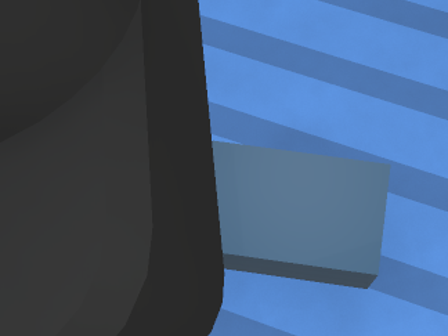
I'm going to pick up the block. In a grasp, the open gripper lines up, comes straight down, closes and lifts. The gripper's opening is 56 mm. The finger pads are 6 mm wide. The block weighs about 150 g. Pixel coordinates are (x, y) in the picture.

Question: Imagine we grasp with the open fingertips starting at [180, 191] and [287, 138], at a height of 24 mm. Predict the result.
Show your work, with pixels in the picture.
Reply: Way in: clear.
The fingers overlap it by 22 mm from their tips.
They meet a corner or a slope.
That's too steep for friction to hold.
Answer: It slips out as the fingers close.
